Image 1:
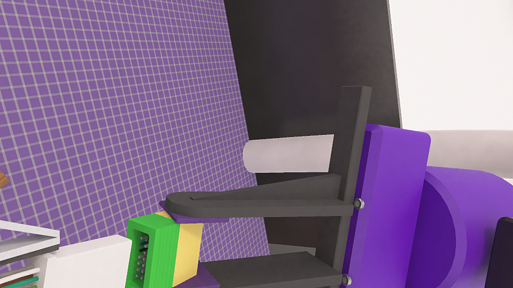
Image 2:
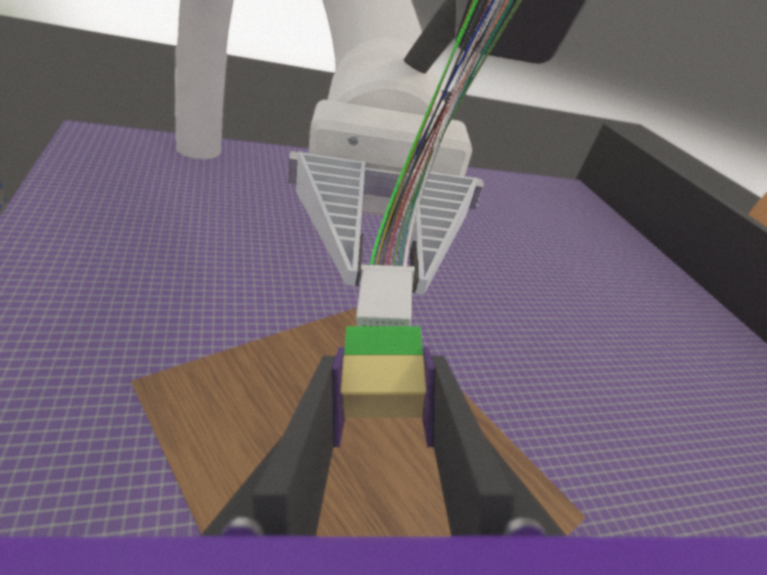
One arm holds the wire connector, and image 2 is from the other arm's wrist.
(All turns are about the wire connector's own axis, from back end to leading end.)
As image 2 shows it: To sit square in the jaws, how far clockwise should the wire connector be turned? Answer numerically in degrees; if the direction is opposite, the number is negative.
9

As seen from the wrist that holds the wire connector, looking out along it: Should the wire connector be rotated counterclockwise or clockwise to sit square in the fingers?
Counterclockwise

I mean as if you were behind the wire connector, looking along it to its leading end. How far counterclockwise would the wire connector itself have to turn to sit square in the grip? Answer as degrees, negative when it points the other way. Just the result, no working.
9

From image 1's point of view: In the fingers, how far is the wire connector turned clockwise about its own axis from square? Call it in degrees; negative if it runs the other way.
9
